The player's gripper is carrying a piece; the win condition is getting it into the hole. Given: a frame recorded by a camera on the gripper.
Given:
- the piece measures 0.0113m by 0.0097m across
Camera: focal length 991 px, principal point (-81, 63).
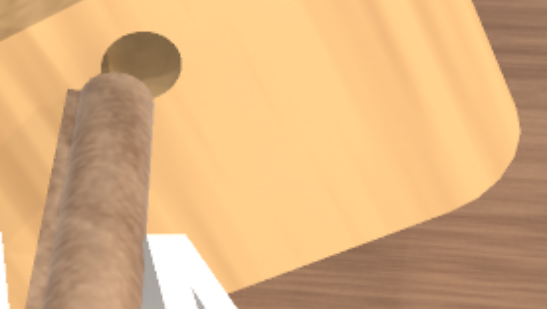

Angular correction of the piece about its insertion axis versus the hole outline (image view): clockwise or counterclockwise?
counterclockwise

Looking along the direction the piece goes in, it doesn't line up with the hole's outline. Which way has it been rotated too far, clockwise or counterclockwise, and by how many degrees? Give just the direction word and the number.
clockwise 34.4

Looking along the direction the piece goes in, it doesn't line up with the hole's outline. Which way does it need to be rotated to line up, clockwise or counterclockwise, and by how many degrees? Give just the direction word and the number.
counterclockwise 34.4

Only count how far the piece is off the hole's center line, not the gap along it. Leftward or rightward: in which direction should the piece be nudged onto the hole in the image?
Rightward

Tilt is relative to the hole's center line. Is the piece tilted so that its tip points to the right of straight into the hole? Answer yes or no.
yes

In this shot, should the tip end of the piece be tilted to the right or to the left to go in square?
It should be tilted to the left.

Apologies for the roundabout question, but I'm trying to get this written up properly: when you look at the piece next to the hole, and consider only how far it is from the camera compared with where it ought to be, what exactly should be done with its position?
Move it closer to the camera
